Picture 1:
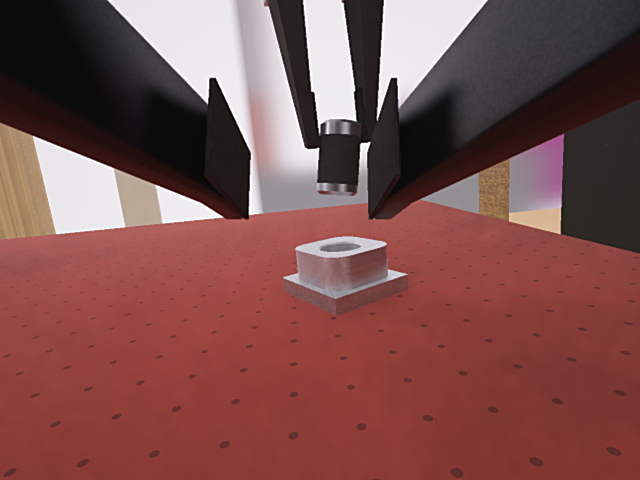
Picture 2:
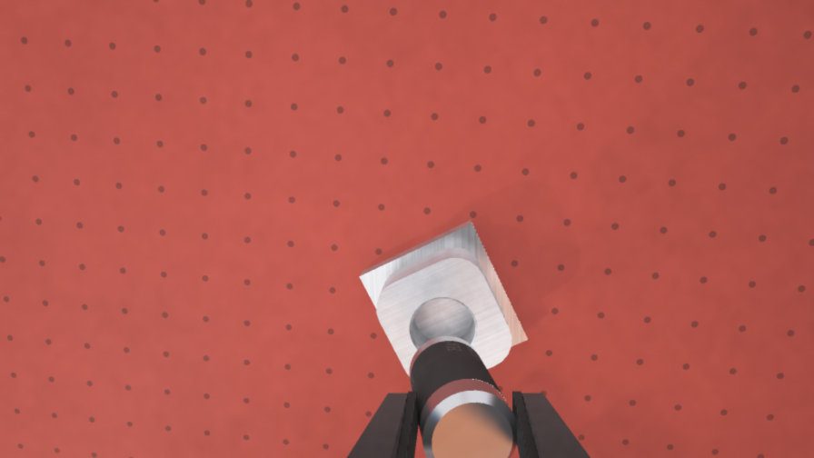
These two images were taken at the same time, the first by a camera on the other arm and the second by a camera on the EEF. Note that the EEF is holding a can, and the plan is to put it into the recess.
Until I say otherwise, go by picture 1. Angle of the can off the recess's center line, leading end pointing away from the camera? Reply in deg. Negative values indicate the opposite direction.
-5
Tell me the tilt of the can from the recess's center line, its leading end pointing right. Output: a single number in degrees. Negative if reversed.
-8
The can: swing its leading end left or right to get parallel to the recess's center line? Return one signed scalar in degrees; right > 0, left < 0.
8
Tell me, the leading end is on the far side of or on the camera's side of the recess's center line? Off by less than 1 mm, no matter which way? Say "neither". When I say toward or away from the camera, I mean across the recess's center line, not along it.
neither
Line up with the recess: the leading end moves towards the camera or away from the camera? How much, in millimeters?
0.5 mm away
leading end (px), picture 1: (336, 195)
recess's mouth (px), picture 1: (340, 246)
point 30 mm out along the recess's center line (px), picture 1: (336, 197)
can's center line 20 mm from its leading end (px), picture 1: (338, 160)
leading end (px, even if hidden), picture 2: (444, 368)
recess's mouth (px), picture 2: (443, 329)
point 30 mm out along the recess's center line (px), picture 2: (443, 365)
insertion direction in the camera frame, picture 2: [0.08, -0.18, 0.98]
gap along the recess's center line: 31.2 mm
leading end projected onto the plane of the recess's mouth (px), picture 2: (444, 331)
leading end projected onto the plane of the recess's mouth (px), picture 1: (341, 246)
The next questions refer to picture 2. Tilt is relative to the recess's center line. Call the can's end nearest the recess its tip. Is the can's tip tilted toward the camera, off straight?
No.
